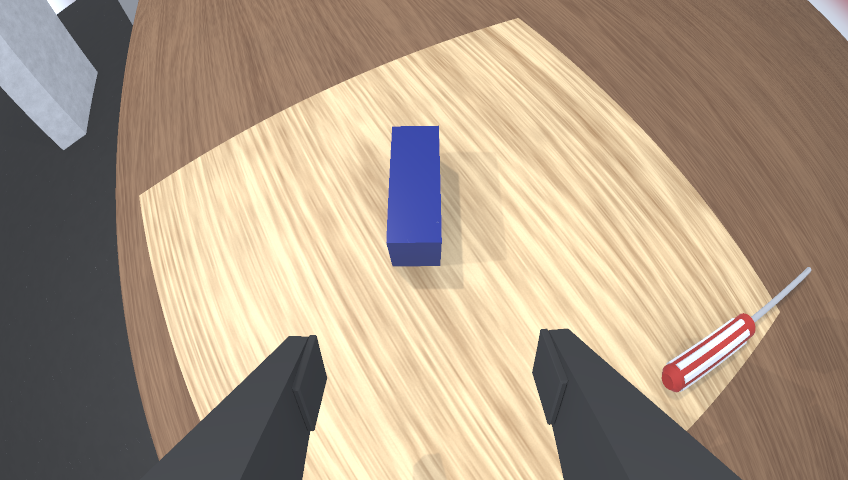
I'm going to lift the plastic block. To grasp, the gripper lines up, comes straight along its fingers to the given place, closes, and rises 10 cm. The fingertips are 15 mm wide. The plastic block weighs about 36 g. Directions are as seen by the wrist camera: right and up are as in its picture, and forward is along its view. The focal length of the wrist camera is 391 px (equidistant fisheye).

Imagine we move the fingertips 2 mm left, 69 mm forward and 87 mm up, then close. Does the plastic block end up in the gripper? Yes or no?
No

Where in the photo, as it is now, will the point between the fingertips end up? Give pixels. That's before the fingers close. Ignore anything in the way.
(421, 106)

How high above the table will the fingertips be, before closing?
50 mm

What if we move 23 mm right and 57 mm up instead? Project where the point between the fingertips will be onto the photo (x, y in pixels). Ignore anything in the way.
(521, 128)

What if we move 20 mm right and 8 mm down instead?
(508, 383)
